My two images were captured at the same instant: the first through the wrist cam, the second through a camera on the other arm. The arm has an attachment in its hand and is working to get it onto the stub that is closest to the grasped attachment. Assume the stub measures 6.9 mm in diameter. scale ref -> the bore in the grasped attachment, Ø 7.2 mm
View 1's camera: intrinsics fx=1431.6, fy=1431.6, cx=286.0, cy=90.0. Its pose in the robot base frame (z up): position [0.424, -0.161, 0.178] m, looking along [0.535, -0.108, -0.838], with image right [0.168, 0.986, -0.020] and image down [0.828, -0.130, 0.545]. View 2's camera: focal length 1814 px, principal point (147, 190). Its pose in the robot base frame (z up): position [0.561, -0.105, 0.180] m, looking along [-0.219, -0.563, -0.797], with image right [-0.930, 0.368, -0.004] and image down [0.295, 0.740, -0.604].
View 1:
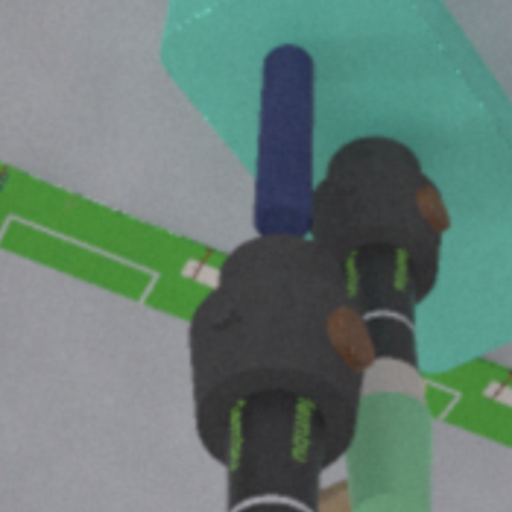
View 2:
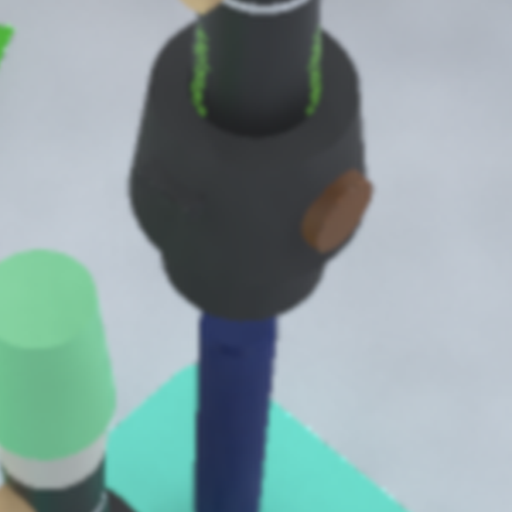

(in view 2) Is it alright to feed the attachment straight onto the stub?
Yes. It's lined up and straight, so slide it straight on.
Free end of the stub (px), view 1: (282, 224)
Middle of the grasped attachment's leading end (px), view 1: (280, 281)
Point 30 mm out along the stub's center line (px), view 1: (275, 421)
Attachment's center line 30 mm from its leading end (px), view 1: (273, 500)
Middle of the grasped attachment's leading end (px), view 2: (243, 253)
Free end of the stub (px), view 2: (238, 319)
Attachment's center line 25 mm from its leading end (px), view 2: (256, 47)
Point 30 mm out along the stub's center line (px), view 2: (253, 91)
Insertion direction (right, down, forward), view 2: [0.00, 0.60, 0.80]
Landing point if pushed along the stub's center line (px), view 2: (238, 319)
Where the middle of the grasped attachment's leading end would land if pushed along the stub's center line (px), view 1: (282, 224)

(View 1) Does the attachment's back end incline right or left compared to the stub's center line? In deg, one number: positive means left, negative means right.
0
